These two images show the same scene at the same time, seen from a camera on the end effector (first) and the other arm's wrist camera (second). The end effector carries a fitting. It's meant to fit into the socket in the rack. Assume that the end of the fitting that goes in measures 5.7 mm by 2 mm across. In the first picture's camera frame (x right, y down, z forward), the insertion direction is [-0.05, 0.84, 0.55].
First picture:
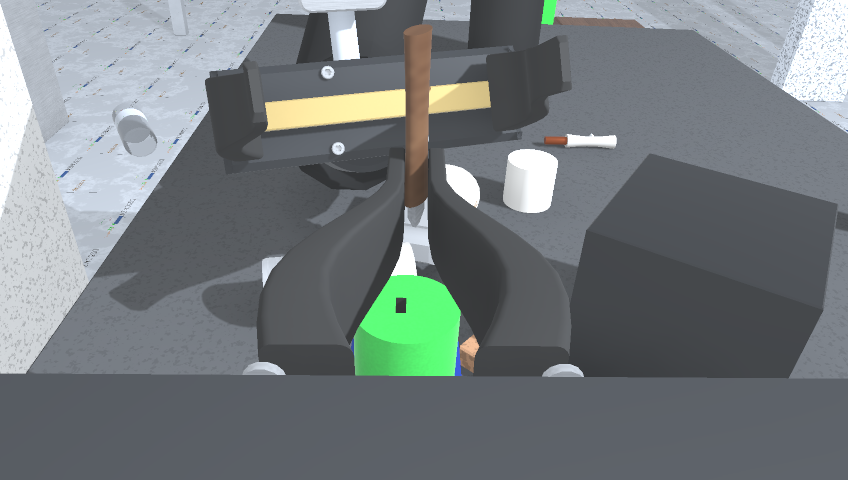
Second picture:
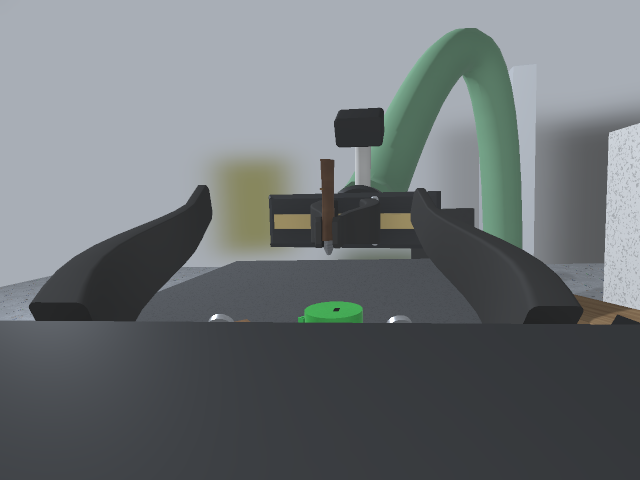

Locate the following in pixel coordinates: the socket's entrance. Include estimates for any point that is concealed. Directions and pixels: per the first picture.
(401, 305)

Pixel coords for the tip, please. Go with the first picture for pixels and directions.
(415, 224)

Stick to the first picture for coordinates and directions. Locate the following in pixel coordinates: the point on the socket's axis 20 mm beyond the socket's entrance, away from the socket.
(402, 243)

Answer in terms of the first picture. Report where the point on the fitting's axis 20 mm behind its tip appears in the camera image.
(416, 148)

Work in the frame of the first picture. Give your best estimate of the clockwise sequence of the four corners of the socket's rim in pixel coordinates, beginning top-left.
(396, 297), (406, 297), (405, 313), (395, 312)

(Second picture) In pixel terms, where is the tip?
(329, 254)

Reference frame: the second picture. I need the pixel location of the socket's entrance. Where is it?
(336, 309)

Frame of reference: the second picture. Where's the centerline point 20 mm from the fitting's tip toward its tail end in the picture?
(328, 214)

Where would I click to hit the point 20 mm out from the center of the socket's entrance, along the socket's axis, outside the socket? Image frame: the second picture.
(334, 269)

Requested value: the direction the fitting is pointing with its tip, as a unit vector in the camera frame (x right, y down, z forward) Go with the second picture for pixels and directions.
[0.02, 0.99, 0.12]

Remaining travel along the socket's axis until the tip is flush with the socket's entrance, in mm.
27 mm

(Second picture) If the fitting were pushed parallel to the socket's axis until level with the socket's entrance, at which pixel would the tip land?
(331, 308)

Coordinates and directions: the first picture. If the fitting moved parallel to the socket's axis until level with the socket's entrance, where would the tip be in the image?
(412, 310)

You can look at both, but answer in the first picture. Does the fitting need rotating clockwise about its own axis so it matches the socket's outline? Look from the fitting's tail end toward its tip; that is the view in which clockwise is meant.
No

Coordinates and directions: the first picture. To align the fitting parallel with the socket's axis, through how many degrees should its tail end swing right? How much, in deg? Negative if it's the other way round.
1.5

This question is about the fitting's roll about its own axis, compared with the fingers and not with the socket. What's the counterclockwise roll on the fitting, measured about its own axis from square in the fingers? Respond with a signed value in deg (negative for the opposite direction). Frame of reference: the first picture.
-22.0

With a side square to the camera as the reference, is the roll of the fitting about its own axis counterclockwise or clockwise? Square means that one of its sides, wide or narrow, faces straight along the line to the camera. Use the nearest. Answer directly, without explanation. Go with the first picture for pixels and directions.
Clockwise

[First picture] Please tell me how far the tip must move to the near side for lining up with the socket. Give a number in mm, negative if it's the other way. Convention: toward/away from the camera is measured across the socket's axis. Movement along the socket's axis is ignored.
-2

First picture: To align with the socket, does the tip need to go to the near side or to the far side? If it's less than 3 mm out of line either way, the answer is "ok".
ok

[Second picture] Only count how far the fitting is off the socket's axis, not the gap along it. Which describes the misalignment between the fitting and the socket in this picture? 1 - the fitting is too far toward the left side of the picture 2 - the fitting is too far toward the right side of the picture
1
